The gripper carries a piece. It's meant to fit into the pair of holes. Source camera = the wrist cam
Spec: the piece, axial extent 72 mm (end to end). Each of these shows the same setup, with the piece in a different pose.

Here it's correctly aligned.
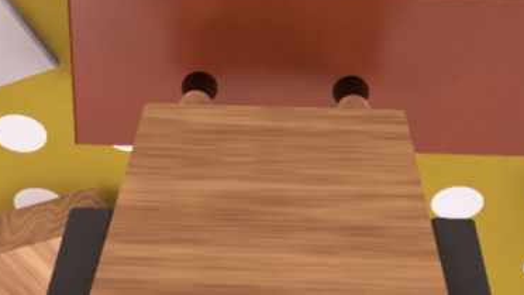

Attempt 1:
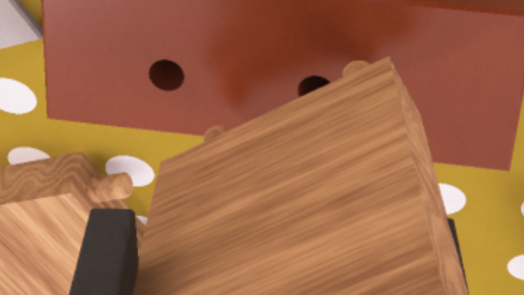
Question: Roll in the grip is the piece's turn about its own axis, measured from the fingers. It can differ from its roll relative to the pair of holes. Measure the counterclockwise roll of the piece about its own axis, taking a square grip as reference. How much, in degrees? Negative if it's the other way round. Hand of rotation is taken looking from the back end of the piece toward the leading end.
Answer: 29

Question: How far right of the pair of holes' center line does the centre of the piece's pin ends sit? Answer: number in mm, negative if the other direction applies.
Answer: 9.6

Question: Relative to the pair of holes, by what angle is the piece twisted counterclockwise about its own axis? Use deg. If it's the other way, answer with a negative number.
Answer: 31

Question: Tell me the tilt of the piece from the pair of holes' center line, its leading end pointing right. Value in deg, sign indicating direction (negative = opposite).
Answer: -5
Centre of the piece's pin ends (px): [288, 106]
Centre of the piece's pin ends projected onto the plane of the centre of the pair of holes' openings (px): [291, 89]
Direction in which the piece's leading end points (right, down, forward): [0.02, -0.31, 0.95]

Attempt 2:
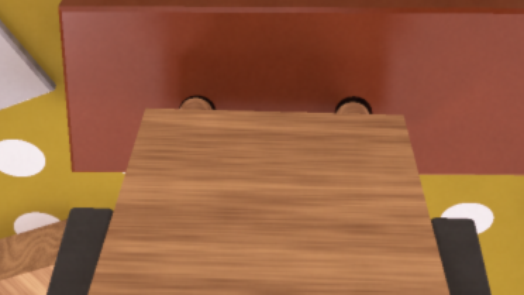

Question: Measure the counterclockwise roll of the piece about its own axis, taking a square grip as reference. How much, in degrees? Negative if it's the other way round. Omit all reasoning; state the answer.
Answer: 0

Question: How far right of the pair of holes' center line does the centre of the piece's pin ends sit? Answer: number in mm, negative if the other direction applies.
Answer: -0.2

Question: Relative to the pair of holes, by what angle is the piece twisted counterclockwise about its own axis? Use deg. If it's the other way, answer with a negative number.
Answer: -1

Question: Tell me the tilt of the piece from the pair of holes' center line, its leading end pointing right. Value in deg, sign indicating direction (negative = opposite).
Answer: 0

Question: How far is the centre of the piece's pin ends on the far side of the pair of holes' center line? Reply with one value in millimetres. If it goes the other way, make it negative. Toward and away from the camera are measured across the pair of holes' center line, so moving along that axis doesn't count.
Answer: 0.0
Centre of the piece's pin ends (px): [274, 113]
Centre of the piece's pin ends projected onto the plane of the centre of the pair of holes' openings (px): [274, 112]
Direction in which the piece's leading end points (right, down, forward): [0.01, -0.27, 0.96]

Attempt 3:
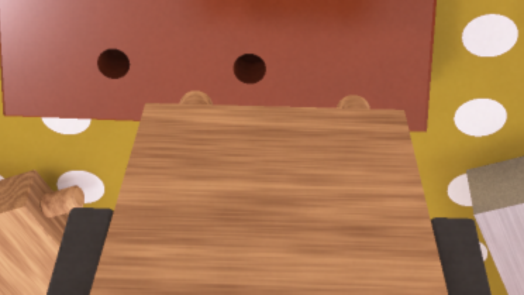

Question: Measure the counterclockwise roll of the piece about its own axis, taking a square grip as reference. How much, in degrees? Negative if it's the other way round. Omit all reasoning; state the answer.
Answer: 0

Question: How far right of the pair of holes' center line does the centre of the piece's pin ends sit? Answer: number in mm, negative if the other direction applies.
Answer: 19.3

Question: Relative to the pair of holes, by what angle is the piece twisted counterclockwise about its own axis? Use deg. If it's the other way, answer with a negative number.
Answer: 0

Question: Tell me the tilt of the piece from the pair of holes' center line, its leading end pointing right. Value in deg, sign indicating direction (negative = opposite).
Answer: -2

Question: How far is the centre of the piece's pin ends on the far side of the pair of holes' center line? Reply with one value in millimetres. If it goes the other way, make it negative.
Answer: -7.0
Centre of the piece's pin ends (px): [274, 106]
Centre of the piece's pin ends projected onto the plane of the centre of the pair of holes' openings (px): [278, 53]
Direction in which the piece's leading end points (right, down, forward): [0.02, -0.31, 0.95]

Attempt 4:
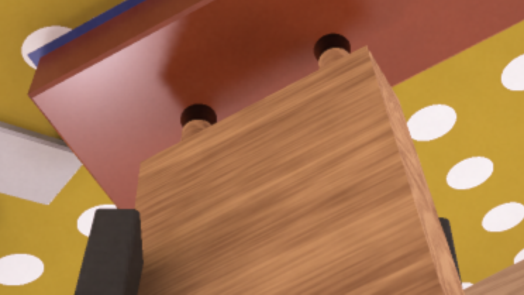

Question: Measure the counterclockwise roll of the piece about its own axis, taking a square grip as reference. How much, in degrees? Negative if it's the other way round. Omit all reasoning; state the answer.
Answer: 31

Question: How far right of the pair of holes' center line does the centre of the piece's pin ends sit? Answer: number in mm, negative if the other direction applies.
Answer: 0.0

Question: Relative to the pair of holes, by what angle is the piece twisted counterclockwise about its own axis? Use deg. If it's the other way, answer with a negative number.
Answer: 0

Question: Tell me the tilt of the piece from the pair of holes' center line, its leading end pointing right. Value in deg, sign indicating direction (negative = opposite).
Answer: 0

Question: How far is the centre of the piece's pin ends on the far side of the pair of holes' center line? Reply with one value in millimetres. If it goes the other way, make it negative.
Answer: 0.0
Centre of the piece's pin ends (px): [265, 96]
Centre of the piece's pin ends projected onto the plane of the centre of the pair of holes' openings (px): [264, 85]
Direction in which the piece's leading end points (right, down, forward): [-0.06, -0.36, 0.93]
